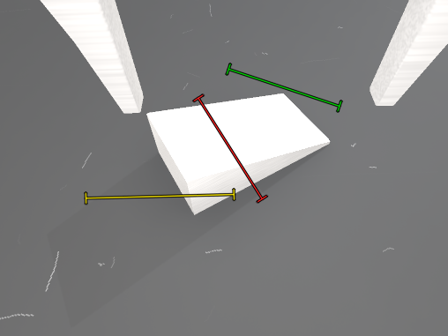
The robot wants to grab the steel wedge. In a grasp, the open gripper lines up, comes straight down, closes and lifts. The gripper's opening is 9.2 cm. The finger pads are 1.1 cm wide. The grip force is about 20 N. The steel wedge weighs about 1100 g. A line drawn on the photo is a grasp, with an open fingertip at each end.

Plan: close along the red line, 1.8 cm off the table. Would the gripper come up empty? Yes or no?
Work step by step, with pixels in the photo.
Open fingertips: [198, 98] and [262, 198]
Way in: clear.
The fingers overlap it by 1.2 cm from their tips.
Width at the pads: 5.6 cm
Once gripped, the pads press on it head-on.
Weight: about 1100 g
Center of mass: [224, 145], 0.2 cm horizontally from the middle of where it's gripped
The pads can hold that.
Answer: No
